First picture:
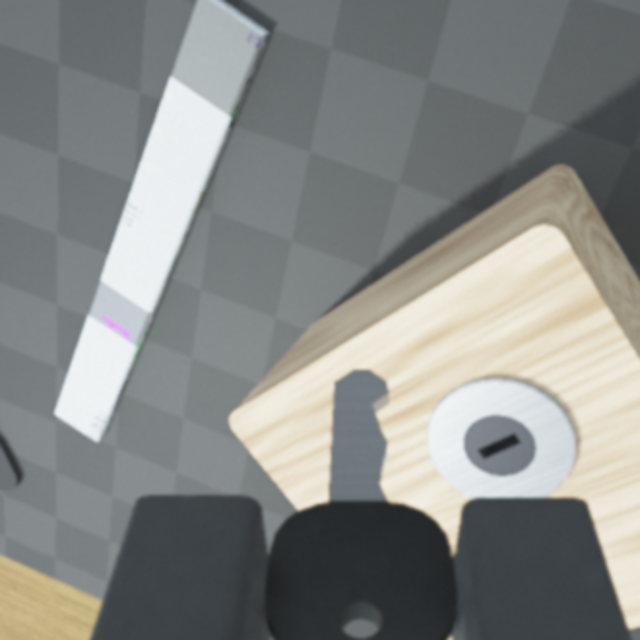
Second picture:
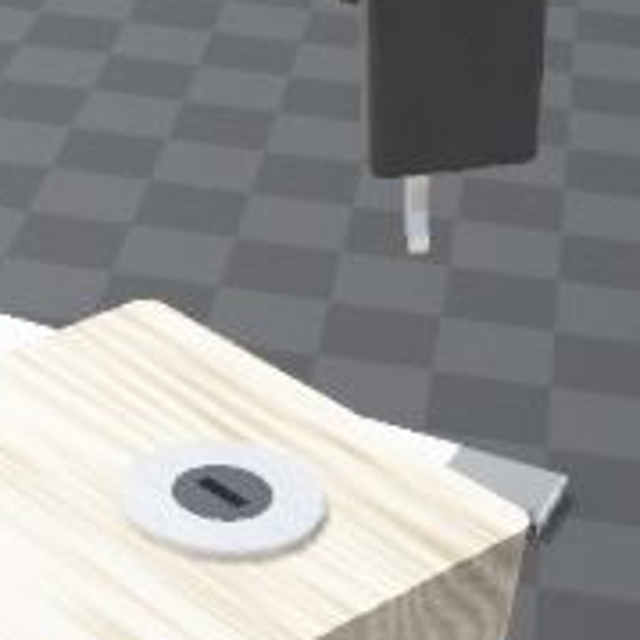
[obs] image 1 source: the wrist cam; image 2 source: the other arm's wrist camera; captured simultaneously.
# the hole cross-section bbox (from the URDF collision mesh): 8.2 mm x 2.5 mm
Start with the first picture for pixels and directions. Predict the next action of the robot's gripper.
Tilt the gripped object's tail end 18° left and 6° towards the camera, pivoting on its tip. Twist it 39° counterclockwise, as seen from its tail end. Move the gripped object 25.0 mm right and 20.2 mm away from the camera. Then push it straight in.
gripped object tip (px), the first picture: (361, 374)
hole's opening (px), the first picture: (498, 446)
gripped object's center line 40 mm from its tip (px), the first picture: (360, 617)
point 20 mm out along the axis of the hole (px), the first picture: (483, 510)
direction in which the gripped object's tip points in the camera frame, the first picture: [0.01, -0.65, 0.76]
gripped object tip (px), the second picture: (416, 247)
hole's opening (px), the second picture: (222, 492)
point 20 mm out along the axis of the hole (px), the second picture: (235, 363)
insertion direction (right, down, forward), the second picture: [-0.03, 0.80, 0.60]
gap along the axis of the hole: 27.3 mm
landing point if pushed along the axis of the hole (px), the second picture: (389, 421)
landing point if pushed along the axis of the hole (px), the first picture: (406, 305)
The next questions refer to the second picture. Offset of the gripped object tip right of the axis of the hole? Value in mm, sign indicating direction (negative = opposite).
21.6
